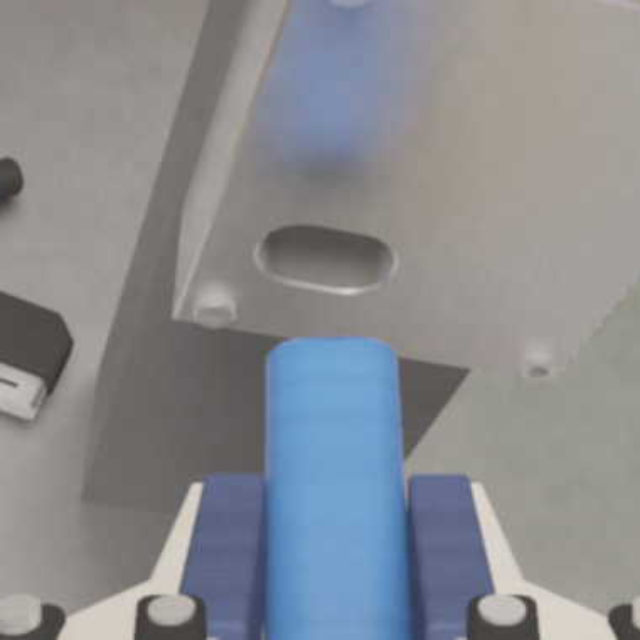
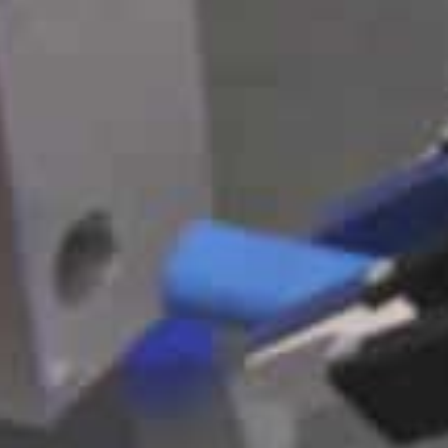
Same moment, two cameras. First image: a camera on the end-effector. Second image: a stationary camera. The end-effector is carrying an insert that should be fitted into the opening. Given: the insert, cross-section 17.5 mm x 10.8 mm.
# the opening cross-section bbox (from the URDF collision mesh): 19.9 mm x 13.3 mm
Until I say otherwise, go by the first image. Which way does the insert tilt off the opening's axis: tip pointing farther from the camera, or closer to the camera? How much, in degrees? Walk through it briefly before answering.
If it were straight, the insert would be seen about 57° from end-on
It's seen about 62° from end-on
Its tail end leans 62 - 57 = 5° farther from the camera, so its tip points closer to the camera
=> closer, 5°

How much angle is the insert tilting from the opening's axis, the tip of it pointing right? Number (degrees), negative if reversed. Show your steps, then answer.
Tip at (331, 353)
30 mm back along its center line: (337, 576)
If it were straight, that would be at (332, 567)
The difference has a component of 4.4 px right
At about 8.41 px/mm, that's 4.4 / 8.41 = 0.5 mm
Its tail end leans asin(0.5 / 30) = 1° that way, so its tip points left
=> -1

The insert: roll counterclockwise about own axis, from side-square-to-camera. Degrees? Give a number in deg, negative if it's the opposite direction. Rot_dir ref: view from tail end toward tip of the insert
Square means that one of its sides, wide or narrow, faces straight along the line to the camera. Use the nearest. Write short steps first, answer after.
Across its tip, its midline runs from (274, 354) to (388, 352)
Square to the camera, that would run from (274, 354) to (388, 351)
So it's rolled about 1° clockwise
=> -1

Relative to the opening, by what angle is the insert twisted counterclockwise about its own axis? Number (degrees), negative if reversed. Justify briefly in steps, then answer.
Across its tip, its midline runs from (274, 354) to (388, 352)
Matched to the opening, that would run from (276, 346) to (385, 360)
So it's rolled about 17° counterclockwise
=> 17

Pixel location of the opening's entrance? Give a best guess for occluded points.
(326, 260)

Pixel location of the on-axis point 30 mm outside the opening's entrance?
(326, 447)

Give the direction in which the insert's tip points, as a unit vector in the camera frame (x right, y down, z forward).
[-0.03, -0.81, 0.59]

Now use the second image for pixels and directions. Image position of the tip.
(179, 267)

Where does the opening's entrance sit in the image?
(87, 260)

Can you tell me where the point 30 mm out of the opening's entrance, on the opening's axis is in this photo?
(257, 287)

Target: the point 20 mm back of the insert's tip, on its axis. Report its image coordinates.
(297, 293)

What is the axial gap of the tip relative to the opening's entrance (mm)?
16.4 mm

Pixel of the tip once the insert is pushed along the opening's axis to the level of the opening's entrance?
(87, 253)

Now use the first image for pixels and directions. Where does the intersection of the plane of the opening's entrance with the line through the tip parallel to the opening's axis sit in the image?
(331, 256)

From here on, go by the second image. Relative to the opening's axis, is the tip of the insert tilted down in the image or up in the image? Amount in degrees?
up, 3°

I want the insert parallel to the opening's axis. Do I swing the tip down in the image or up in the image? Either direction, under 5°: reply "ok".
ok
